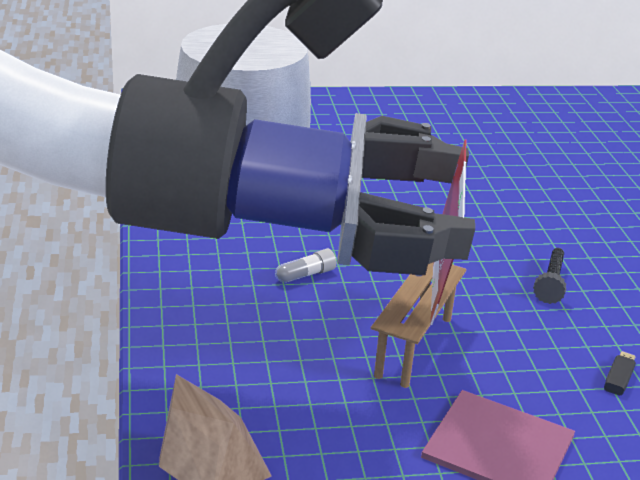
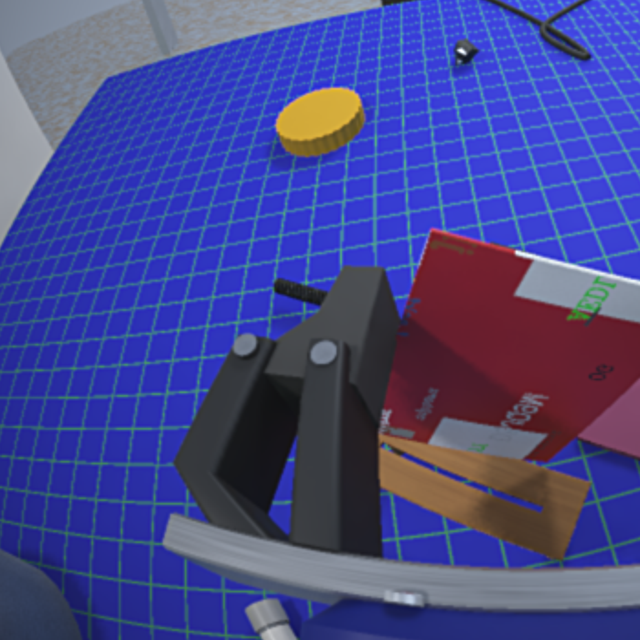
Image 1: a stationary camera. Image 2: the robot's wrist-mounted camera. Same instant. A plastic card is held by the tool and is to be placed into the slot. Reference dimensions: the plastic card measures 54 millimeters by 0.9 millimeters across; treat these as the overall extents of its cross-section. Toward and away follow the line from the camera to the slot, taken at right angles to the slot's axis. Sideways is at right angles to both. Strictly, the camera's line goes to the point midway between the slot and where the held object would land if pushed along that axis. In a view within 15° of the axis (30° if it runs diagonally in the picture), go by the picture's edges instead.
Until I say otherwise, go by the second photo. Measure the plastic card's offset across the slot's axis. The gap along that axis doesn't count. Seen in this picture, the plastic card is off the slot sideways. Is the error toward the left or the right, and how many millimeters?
Toward the right, 5 mm
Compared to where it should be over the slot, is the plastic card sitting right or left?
right
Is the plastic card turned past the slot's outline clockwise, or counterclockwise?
counterclockwise
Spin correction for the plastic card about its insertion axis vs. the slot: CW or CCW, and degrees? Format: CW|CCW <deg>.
CW 21
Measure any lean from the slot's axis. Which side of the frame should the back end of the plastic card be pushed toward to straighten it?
Left
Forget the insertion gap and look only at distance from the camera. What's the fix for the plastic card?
Move it toward the camera.
